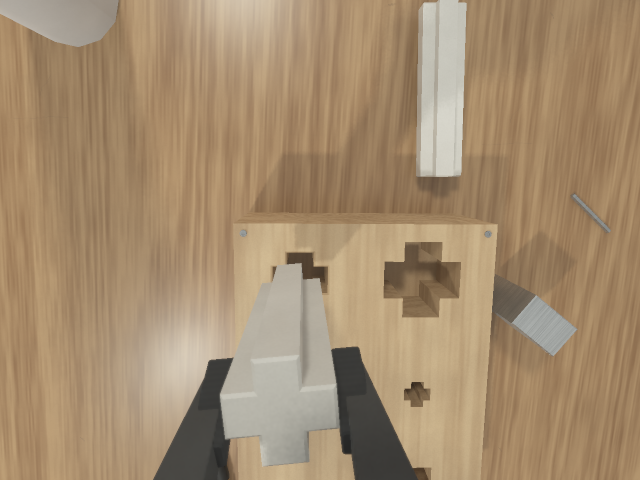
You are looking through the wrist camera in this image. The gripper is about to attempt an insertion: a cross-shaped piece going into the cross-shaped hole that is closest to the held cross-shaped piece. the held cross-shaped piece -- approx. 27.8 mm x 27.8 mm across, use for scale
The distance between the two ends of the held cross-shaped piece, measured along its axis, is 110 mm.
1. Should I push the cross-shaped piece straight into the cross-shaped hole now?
No. Twist the cross-shaped piece 5° clockwise, as seen from its back end. Move the cross-shaped piece 0.0037 m to the right and 0.0033 m toward the bottom of the picture. Then push it straight in.
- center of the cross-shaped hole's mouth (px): (300, 280)
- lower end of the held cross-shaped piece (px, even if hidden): (291, 291)
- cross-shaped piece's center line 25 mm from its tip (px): (290, 307)
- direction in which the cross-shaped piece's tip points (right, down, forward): [-0.04, -0.15, 0.99]
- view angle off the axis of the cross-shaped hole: 14°
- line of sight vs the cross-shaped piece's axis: 15°
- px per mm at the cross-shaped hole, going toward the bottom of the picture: 1.7
